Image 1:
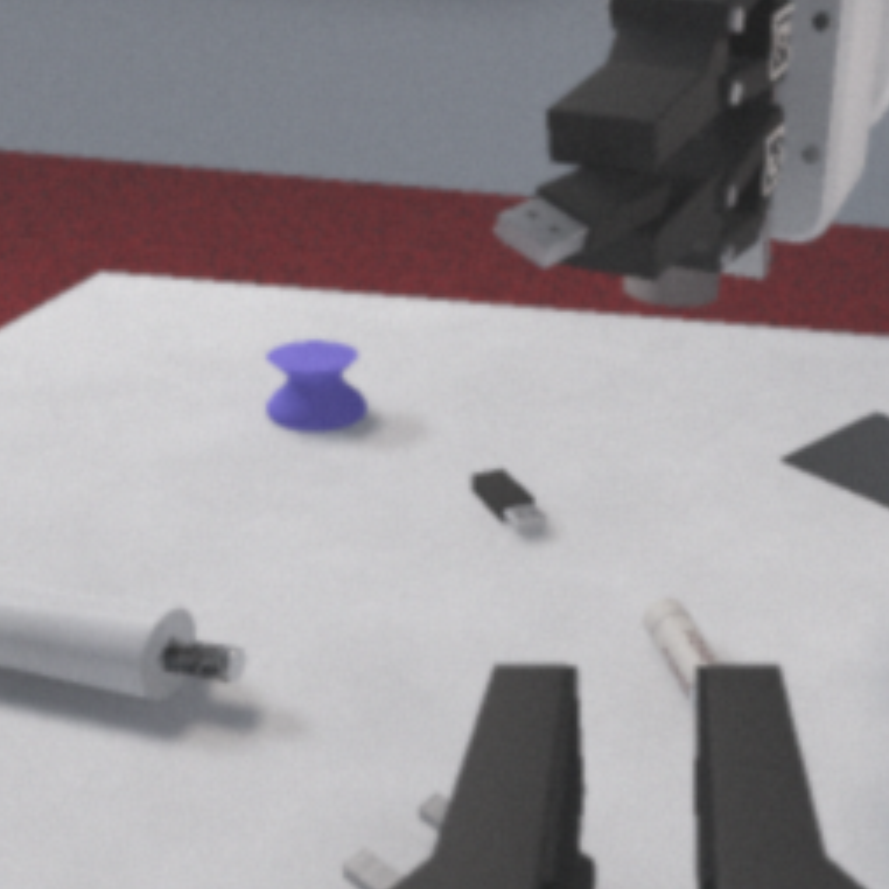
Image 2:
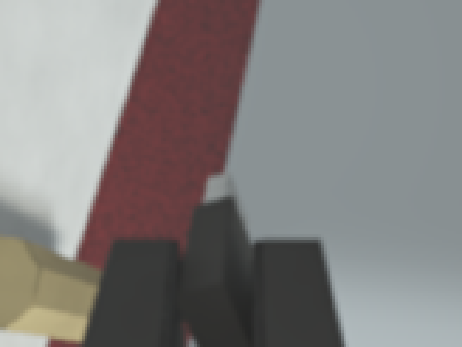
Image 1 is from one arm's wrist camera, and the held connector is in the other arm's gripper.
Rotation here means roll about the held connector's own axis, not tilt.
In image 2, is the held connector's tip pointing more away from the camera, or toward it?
Away
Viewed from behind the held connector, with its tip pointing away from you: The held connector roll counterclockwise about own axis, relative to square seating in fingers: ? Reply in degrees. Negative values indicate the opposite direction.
20
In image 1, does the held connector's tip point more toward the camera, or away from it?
Toward
